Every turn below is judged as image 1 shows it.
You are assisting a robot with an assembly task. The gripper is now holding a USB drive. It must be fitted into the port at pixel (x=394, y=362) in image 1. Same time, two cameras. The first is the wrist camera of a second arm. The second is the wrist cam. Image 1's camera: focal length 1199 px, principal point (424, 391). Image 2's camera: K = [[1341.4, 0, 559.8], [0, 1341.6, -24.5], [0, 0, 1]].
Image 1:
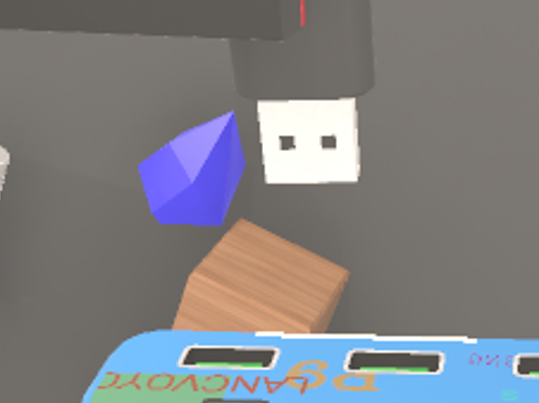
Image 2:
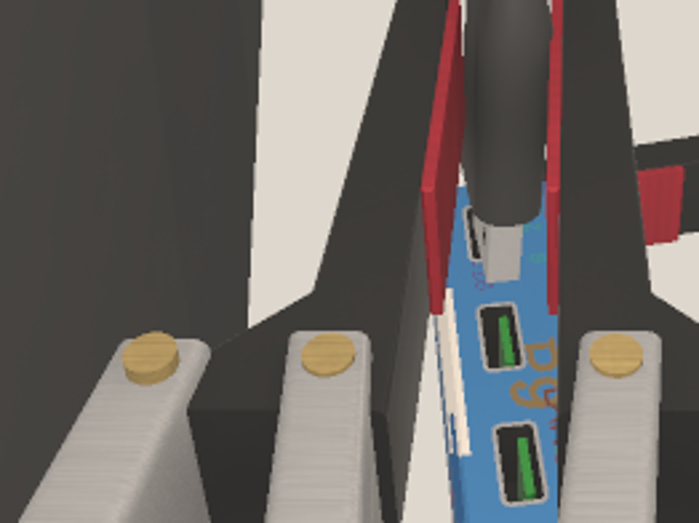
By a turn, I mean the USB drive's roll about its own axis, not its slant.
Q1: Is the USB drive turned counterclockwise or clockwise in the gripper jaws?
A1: counterclockwise
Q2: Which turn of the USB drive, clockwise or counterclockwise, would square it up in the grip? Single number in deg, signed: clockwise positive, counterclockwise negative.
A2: 12
